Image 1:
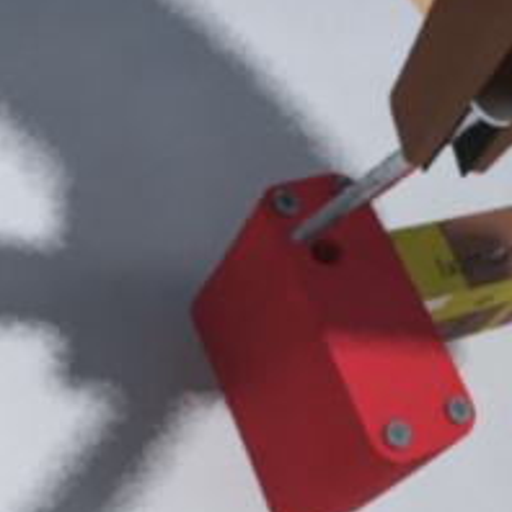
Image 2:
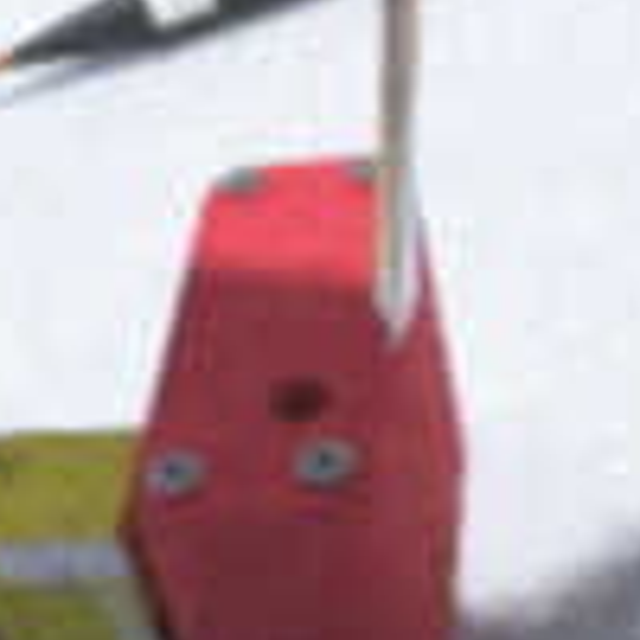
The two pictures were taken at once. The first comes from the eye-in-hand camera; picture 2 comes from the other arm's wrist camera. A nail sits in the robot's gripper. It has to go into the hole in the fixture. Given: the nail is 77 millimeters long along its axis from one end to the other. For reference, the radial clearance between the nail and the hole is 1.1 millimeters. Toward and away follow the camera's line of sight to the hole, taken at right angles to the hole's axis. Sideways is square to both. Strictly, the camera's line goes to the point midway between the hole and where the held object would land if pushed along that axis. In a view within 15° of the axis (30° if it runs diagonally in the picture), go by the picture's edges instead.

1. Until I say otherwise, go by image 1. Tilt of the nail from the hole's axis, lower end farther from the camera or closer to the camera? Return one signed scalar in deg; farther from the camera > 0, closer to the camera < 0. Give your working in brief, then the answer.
Lower end at (292, 243)
50 mm back along its center line: (408, 158)
If it were straight, that would be at (409, 73)
The difference has a component of 55.6 px closer to the camera
At about 3.99 px/mm, that's 55.6 / 3.99 = 13.9 mm
Its top leans asin(13.9 / 50) = 16° that way, so its lower end points farther from the camera
Answer: +16
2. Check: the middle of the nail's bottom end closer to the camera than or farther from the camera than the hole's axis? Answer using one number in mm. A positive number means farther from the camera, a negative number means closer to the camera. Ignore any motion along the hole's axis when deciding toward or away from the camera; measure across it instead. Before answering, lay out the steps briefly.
Image 1: lower end at (292, 243), hole at (325, 249)
Image 2: lower end at (393, 348), hole at (299, 398)
Let g be the gap along the axis, d the offset away from image 1's camera, and s the offset to the right in image 1
s ≈ -6.0 mm
In image 1 it looks -3.1 mm out along the axis: 0.67 g + 0.74 d + 0.02 s = -3.1
In image 2 it looks 2.7 mm out along the axis: 0.77 g - 0.17 d + 0.61 s = 2.7
Solving: g = 6.1 mm, d = -9.6 mm
Answer: -9.6
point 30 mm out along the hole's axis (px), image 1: (390, 161)
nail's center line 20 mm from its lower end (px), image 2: (397, 170)
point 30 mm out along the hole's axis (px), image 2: (241, 174)
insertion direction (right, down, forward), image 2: [0.17, 0.77, 0.61]
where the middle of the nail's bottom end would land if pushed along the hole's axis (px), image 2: (402, 391)
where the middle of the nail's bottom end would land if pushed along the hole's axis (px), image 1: (280, 259)
